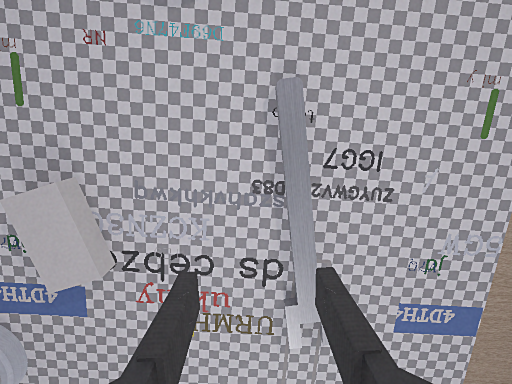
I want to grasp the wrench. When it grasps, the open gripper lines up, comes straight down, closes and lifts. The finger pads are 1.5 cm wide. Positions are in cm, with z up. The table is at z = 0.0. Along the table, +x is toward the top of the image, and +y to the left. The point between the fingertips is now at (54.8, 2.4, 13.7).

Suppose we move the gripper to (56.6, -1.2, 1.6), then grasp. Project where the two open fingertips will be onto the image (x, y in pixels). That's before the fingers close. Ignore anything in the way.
(269, 185) and (327, 183)

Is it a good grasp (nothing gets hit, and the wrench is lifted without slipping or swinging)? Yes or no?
No

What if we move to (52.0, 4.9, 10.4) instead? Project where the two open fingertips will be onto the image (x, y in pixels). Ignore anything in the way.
(166, 302) and (252, 299)

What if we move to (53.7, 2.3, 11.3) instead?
(210, 283) and (305, 280)

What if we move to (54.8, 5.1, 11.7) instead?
(148, 267) and (247, 263)

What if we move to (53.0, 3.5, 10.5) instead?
(190, 286) and (279, 283)
